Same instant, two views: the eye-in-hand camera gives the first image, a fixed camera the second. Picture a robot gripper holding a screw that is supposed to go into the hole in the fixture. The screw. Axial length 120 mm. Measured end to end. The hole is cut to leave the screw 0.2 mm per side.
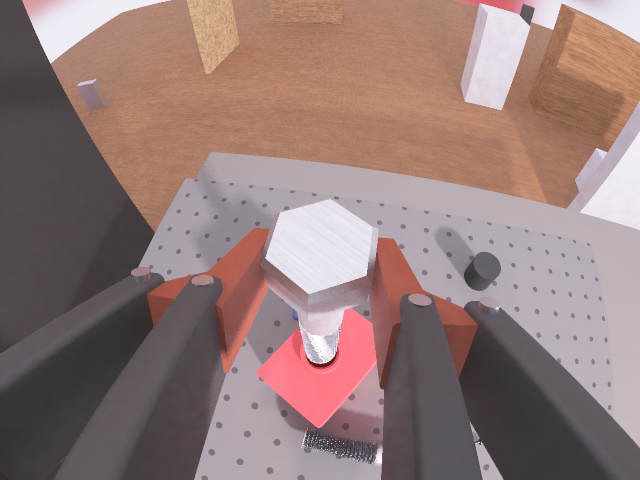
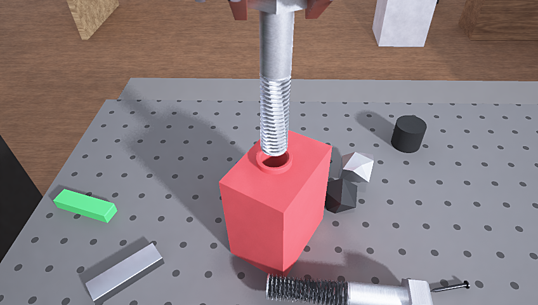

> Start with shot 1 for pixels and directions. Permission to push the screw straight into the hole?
Yes. It's lined up and straight, so slide it straight in.
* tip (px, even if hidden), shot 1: (320, 348)
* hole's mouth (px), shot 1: (320, 351)
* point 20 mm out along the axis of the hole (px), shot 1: (320, 344)
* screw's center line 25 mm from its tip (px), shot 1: (320, 337)
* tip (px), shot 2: (273, 147)
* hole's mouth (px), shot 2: (274, 156)
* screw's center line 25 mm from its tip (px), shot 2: (274, 120)
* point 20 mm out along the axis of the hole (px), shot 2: (273, 136)
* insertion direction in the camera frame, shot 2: [0.02, 0.73, 0.68]
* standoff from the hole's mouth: 8.8 mm
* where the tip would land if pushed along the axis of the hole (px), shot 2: (274, 156)
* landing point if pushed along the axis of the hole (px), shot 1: (320, 351)

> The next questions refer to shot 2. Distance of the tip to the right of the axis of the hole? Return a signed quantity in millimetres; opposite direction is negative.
0.0
